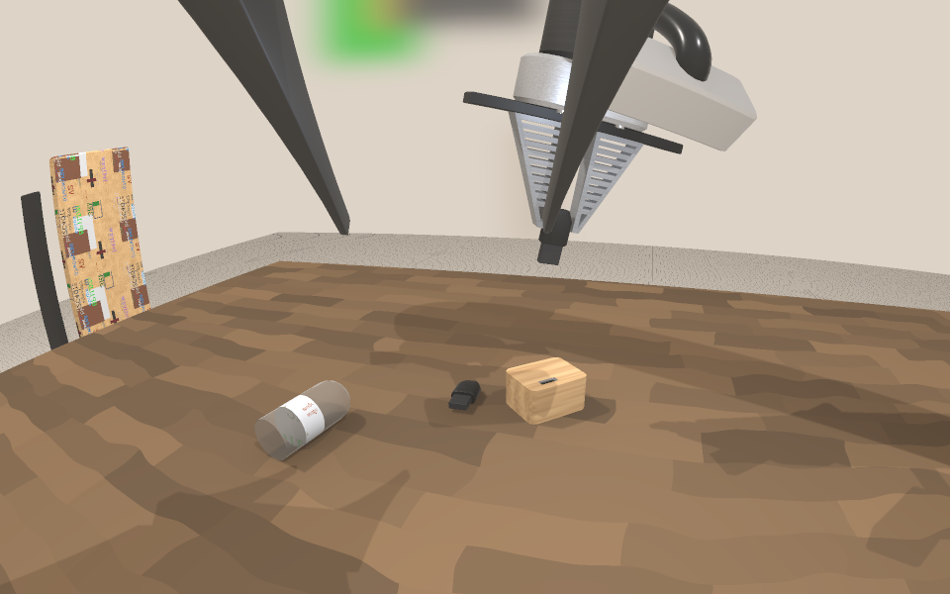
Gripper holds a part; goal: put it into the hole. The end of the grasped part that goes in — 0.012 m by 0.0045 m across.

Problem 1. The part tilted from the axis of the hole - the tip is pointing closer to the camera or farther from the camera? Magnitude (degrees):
Farther, 2°
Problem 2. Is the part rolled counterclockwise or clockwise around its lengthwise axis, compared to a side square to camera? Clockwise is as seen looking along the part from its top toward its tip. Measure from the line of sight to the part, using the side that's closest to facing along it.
Counterclockwise
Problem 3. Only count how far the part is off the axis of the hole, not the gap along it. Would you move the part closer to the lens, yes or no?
Yes
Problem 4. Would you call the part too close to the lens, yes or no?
No
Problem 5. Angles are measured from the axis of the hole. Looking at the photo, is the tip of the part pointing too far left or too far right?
It's pointing too far left.
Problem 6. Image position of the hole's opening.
(548, 380)
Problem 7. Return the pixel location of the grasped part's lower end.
(547, 263)
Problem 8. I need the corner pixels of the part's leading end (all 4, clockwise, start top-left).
(536, 260), (555, 263), (558, 265), (539, 263)
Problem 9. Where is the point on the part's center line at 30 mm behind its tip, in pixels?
(559, 212)
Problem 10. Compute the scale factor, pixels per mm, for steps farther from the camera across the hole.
0.7
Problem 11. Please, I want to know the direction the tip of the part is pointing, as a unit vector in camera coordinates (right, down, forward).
[-0.19, 0.91, 0.36]
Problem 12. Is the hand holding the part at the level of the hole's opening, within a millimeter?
No
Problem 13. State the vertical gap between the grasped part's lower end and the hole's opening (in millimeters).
73.3 mm
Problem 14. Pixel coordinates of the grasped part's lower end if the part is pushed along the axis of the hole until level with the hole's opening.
(544, 378)
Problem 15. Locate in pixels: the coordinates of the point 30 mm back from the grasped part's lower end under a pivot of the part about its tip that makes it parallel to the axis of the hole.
(547, 210)
